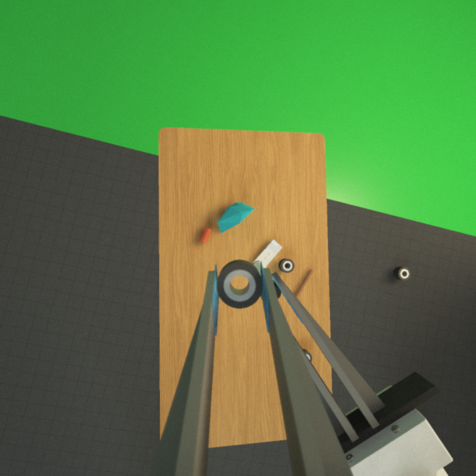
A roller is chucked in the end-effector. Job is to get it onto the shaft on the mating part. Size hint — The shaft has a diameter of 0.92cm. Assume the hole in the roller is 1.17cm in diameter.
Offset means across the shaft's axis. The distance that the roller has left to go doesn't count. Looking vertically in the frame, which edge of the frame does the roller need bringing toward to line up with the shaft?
The bottom edge

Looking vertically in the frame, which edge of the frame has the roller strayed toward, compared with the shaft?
The top edge

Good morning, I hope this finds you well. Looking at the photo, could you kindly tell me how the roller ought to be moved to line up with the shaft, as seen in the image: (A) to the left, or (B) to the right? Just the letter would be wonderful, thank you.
B

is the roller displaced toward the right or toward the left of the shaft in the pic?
toward the left
